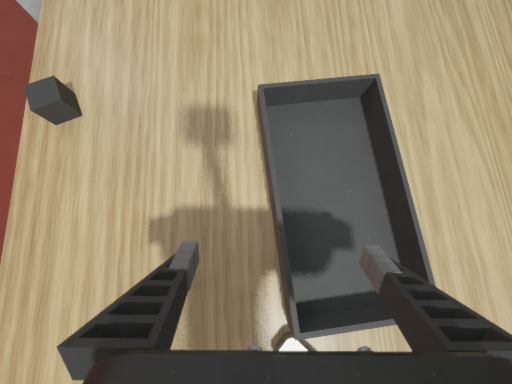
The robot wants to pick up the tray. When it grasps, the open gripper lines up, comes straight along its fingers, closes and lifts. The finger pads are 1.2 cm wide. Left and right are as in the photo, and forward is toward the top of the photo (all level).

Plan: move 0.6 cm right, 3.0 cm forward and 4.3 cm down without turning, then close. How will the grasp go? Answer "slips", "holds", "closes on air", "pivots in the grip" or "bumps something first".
holds

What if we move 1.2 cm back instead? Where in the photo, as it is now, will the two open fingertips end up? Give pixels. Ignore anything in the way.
(197, 271) and (362, 274)

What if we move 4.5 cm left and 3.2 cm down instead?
(146, 248) and (281, 251)
